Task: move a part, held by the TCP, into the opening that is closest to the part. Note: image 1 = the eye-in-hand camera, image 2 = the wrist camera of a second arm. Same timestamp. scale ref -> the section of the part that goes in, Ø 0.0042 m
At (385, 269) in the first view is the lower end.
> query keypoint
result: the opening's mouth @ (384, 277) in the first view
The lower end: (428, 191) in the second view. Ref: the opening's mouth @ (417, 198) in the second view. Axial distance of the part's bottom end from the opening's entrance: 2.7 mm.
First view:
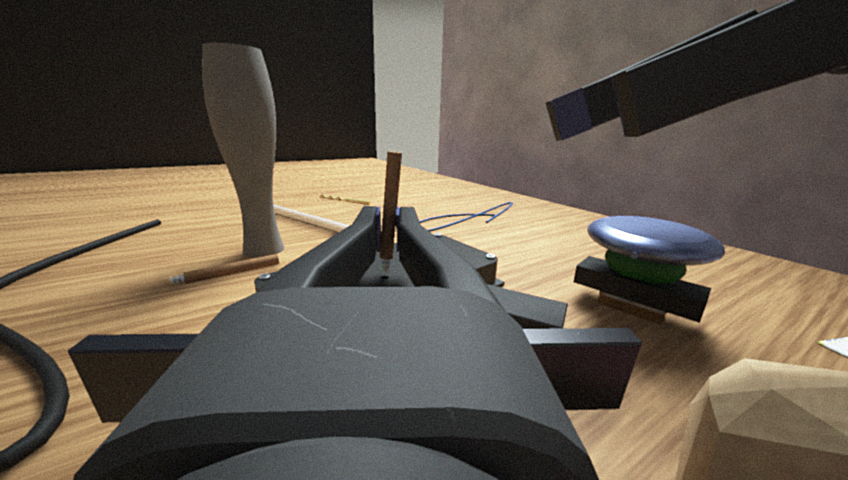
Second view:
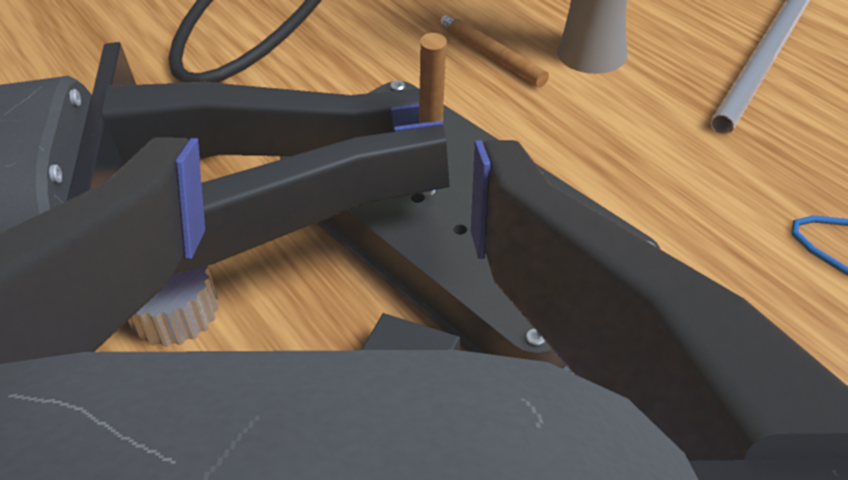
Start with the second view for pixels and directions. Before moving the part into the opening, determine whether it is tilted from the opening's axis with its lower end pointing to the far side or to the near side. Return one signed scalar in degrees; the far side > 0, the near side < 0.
5

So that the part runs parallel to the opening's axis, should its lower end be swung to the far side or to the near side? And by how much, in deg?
near side, 5°

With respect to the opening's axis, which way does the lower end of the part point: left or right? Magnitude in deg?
left, 3°

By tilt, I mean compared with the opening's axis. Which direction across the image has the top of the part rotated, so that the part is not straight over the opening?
Right

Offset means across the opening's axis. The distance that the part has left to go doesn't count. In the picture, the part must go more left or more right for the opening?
More left

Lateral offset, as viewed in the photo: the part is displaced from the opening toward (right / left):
Right
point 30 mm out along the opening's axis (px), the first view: (383, 221)
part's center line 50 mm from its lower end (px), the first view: (393, 173)
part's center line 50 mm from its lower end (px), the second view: (432, 69)
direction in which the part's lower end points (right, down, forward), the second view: [-0.02, 0.63, 0.78]
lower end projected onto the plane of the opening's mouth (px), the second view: (428, 197)
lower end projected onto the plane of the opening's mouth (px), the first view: (385, 274)

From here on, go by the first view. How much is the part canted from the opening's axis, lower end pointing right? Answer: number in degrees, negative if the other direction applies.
-5

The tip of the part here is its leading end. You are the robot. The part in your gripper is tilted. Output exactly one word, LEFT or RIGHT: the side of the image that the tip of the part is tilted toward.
LEFT
